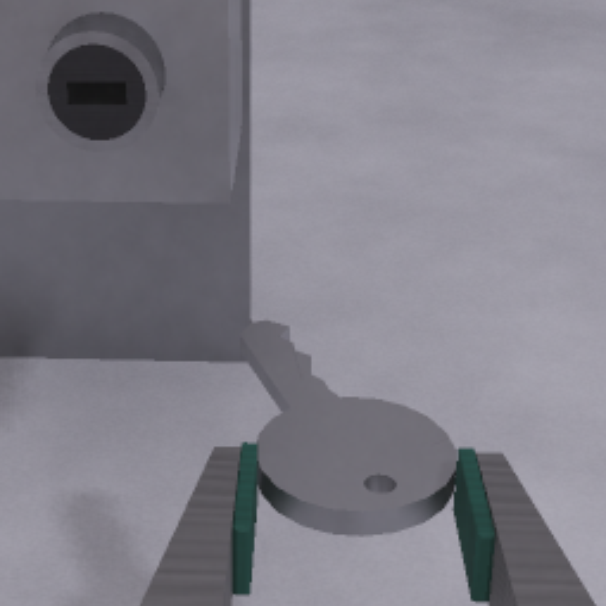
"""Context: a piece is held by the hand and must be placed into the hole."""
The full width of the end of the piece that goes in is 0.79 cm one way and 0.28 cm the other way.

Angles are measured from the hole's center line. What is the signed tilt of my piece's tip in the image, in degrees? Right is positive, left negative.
-21.9°

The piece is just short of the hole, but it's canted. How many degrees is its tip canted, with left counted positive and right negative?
+21.9°

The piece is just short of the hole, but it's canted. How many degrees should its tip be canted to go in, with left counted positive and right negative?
-21.9°

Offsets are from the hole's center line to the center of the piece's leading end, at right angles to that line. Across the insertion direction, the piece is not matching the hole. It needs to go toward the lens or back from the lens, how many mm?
Toward the lens, 27.6 mm.

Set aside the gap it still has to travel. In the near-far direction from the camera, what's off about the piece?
It's too far from the camera.

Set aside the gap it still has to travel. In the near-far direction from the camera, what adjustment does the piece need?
Move it nearer the camera.

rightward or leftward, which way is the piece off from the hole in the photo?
rightward

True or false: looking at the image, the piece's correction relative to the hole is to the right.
False

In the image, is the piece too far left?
No
